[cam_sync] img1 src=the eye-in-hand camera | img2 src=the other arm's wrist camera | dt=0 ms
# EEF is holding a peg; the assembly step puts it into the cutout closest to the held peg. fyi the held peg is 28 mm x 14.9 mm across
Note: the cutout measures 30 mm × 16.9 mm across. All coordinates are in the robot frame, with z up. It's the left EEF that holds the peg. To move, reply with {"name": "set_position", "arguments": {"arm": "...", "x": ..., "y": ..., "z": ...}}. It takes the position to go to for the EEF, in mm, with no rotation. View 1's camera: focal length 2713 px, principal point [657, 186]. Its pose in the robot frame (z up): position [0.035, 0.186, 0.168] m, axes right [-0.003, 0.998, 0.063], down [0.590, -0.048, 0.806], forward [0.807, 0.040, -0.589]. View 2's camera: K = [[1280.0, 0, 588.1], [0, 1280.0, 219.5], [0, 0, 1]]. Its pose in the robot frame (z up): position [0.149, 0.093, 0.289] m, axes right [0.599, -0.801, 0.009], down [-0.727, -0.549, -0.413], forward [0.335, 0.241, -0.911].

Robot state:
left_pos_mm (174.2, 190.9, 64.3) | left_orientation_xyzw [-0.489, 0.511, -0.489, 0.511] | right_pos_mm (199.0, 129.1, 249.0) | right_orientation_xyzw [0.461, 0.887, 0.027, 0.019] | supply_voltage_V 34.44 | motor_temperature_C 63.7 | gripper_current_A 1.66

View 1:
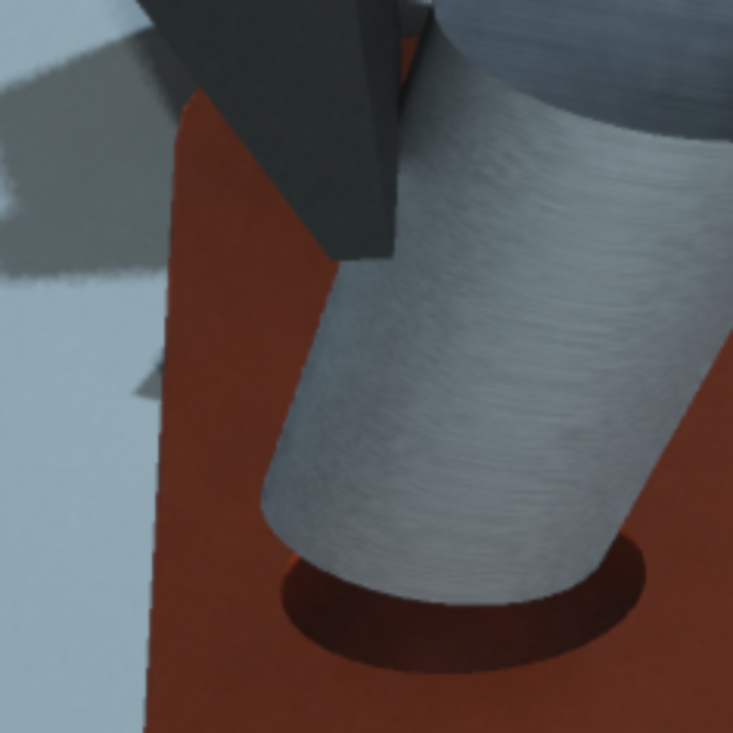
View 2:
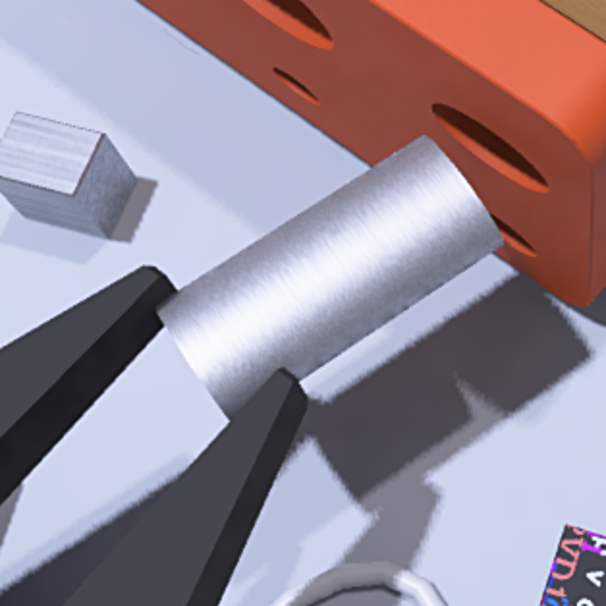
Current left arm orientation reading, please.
[-0.489, 0.511, -0.489, 0.511]

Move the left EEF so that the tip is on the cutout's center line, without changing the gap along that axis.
{"name": "set_position", "arguments": {"arm": "left", "x": 174.2, "y": 192.5, "z": 64.3}}
